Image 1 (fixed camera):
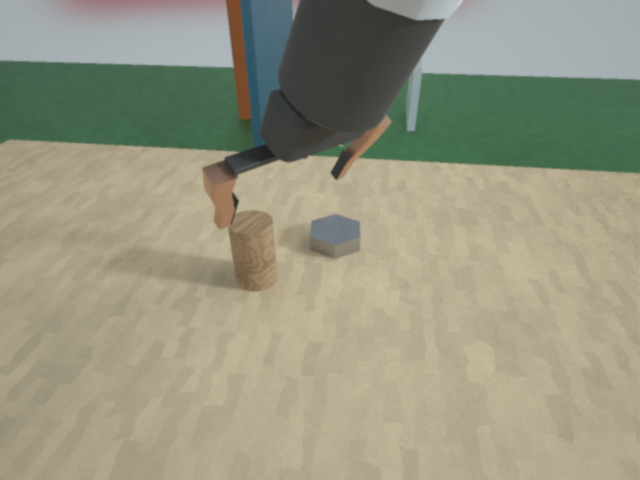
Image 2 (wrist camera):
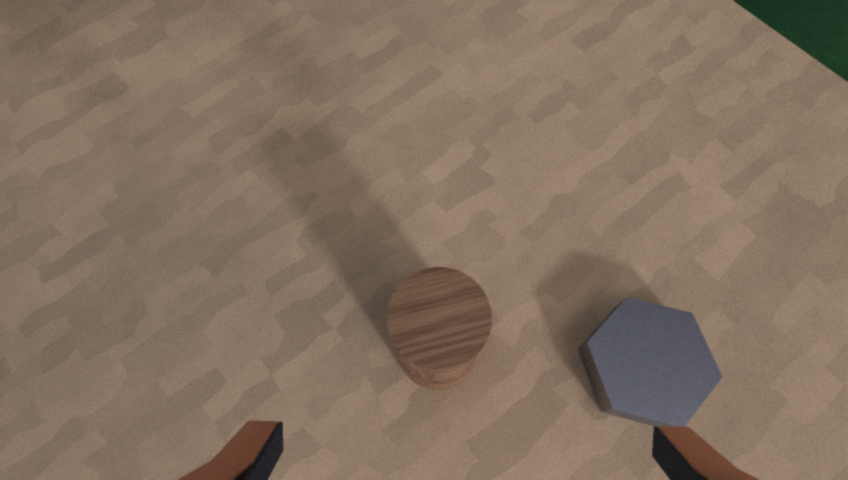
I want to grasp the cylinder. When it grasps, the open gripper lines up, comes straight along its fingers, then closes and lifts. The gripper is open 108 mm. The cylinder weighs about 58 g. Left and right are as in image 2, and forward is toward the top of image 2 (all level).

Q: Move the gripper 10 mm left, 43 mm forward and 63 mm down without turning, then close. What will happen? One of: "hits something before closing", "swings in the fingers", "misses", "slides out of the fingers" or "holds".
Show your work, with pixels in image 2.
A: Open fingertips: (307, 336) and (556, 338)
Their height above the table: 49 mm
Way in: clear.
The fingers overlap it by 25 mm from their tips.
Width at the pads: 42 mm
Once gripped, the pads press on it head-on.
Weight: about 58 g
Center of mass: (438, 334)
The pads can hold that.
Answer: holds

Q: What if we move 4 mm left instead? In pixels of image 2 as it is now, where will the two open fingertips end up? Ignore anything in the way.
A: (270, 435) and (638, 441)

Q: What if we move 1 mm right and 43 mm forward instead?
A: (298, 295) and (632, 298)

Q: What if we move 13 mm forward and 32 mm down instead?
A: (310, 400) and (611, 404)

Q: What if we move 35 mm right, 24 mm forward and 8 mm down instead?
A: (404, 356) and (738, 360)
